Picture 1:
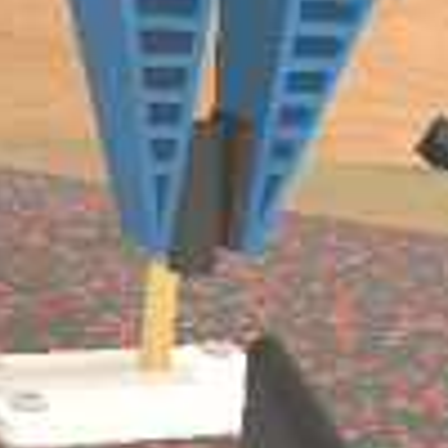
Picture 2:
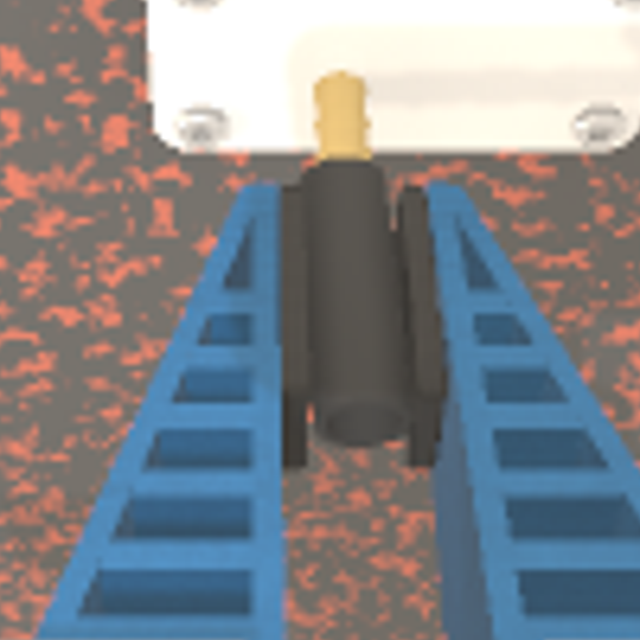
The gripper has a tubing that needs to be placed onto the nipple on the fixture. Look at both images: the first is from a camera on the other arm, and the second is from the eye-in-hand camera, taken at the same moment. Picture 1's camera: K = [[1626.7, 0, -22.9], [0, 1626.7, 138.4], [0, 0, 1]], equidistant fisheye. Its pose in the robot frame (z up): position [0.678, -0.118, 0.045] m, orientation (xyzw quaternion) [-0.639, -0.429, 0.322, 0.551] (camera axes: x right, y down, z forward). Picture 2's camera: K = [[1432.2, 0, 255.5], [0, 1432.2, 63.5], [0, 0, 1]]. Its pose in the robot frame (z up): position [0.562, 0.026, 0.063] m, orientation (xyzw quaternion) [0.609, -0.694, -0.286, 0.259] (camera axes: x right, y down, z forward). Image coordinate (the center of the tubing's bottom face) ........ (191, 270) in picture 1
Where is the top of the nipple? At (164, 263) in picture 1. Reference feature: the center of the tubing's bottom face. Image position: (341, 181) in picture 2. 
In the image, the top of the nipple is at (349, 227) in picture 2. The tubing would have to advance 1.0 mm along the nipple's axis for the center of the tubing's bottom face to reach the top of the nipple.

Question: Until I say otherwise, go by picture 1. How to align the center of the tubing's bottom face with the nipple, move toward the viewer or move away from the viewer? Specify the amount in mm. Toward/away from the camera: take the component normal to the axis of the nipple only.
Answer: away, 6.9 mm
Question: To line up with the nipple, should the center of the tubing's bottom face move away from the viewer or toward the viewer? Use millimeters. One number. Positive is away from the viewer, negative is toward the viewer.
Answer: 6.9
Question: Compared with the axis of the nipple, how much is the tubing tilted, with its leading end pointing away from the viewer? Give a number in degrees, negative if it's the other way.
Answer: -2
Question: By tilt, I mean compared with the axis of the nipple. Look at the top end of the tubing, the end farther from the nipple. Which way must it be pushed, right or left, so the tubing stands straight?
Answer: Right
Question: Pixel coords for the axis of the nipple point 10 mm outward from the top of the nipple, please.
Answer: (169, 207)
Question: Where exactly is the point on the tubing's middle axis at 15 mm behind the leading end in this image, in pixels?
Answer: (195, 182)
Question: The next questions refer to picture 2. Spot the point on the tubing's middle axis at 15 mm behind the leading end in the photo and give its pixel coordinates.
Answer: (354, 318)
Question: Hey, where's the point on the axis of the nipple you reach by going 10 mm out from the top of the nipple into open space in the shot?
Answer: (355, 311)
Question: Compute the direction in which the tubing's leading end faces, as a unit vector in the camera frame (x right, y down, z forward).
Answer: [-0.04, -0.75, 0.67]
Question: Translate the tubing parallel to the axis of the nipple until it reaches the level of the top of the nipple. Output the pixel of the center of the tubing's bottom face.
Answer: (340, 173)
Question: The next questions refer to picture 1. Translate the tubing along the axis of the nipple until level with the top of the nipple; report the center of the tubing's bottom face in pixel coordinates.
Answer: (190, 276)
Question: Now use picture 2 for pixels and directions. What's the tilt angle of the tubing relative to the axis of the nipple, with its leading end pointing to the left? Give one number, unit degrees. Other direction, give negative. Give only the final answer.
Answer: 1
